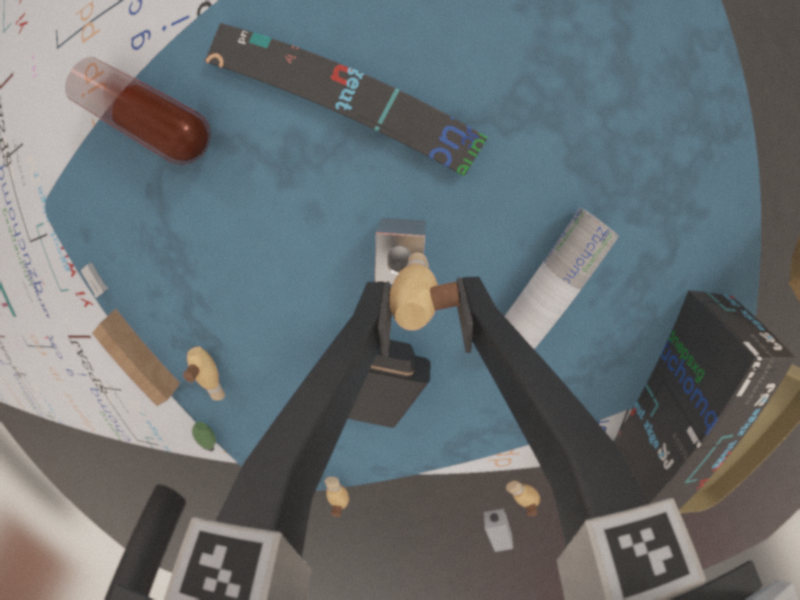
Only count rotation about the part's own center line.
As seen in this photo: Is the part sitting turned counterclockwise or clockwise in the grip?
Counterclockwise
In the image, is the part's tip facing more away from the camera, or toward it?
Away
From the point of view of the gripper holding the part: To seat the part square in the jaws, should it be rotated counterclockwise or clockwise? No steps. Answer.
Clockwise
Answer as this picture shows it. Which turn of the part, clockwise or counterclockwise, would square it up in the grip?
Clockwise
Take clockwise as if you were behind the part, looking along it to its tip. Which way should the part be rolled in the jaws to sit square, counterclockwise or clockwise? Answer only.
Clockwise
